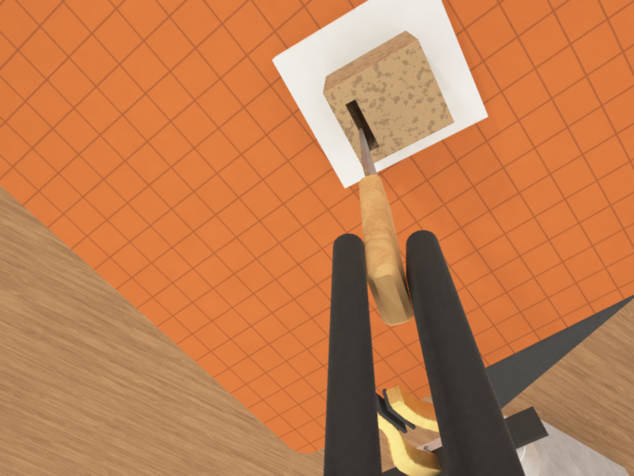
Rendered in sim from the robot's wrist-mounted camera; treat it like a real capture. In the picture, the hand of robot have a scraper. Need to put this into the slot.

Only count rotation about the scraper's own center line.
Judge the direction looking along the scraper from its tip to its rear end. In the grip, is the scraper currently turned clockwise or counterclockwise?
Clockwise

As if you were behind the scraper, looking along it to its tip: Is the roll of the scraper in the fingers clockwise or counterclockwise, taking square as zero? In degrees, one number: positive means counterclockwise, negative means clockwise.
16

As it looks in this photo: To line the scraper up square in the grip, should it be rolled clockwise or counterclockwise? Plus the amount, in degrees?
Clockwise, 16°

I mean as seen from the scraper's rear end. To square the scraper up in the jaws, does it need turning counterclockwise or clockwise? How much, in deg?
Clockwise, 16°
